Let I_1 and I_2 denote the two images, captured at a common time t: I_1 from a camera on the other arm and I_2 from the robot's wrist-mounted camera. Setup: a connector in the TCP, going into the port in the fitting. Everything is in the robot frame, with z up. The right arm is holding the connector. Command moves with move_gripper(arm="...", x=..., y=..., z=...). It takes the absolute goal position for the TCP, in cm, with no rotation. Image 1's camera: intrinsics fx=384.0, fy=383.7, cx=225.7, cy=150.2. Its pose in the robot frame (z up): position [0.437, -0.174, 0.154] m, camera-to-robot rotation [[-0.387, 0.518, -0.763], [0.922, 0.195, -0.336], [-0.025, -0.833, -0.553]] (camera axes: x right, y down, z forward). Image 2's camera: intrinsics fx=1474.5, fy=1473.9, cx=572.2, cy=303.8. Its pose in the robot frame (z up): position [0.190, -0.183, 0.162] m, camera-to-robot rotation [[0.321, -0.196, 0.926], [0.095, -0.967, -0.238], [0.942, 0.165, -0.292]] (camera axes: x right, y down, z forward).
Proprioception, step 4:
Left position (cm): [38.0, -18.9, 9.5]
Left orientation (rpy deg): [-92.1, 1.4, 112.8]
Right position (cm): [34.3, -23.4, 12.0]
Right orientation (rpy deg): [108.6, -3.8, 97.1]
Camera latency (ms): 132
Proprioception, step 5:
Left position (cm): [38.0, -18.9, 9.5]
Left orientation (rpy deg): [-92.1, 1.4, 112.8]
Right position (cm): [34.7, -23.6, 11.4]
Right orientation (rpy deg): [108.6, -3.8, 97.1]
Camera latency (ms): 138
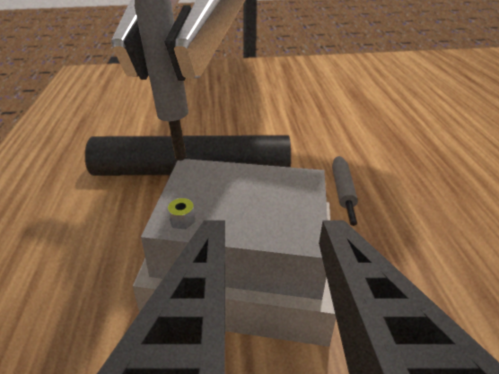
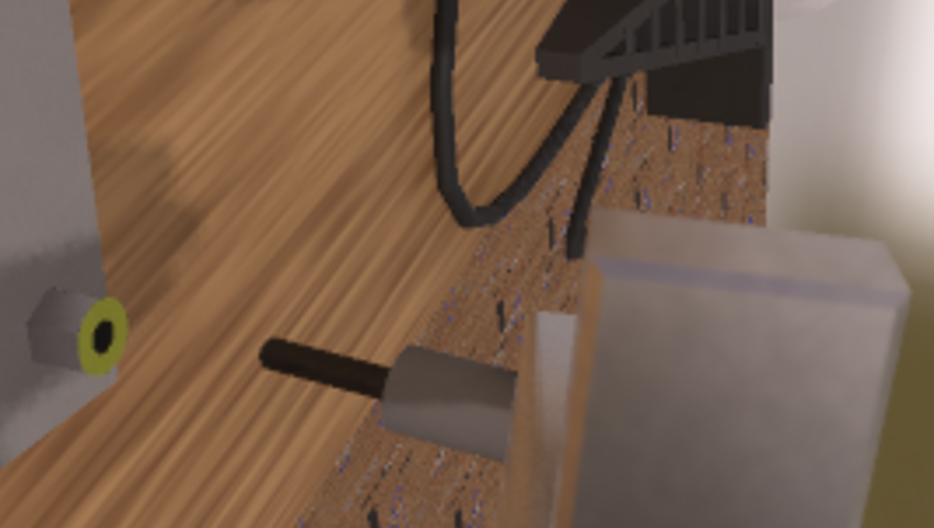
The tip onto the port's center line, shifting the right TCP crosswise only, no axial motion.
move_gripper(arm="right", x=34.7, y=-23.8, z=11.4)
